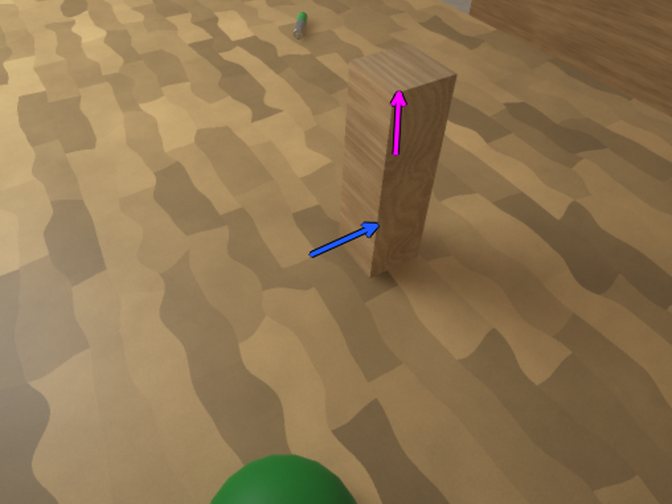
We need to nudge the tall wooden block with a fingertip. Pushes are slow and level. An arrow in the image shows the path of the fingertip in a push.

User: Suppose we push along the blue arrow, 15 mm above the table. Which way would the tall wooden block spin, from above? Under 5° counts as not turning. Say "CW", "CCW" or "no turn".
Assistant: CW
